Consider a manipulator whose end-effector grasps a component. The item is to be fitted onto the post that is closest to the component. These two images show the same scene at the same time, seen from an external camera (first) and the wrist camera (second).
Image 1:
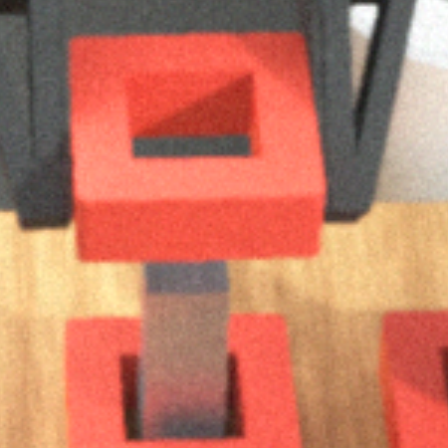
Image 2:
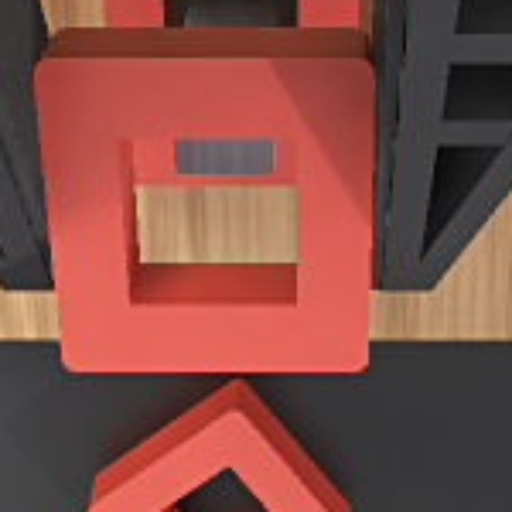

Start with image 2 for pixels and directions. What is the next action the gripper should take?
It's lined up and straight, so slide it straight on.

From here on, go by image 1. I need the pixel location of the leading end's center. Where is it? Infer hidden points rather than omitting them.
(190, 179)

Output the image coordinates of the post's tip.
(186, 264)

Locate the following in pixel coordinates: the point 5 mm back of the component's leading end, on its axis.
(192, 135)

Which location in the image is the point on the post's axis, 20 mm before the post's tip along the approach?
(191, 92)

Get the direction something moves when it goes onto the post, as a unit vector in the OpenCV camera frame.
[0.03, 0.77, 0.64]

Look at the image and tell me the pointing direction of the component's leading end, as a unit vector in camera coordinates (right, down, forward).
[0.03, 0.76, 0.64]

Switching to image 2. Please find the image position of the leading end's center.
(216, 184)

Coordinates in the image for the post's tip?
(222, 124)

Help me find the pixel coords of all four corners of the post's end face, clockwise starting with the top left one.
(170, 73), (271, 73), (273, 173), (175, 173)

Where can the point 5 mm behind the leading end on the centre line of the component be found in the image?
(212, 211)

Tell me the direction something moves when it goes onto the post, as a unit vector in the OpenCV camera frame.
[0.00, -0.56, 0.83]

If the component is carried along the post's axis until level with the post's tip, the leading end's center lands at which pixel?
(224, 134)

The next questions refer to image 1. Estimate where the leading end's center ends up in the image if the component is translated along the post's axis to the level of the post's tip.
(187, 270)

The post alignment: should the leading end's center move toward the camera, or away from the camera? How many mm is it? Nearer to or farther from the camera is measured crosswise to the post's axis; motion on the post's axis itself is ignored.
away, 0.7 mm
